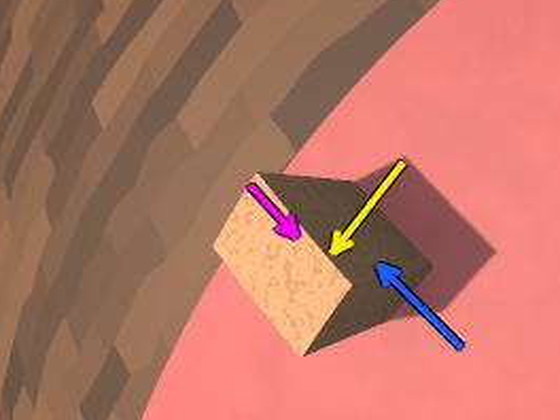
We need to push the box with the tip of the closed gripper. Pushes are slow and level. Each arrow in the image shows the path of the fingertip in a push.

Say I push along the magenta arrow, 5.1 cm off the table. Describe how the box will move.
It slides along with almost no turn.
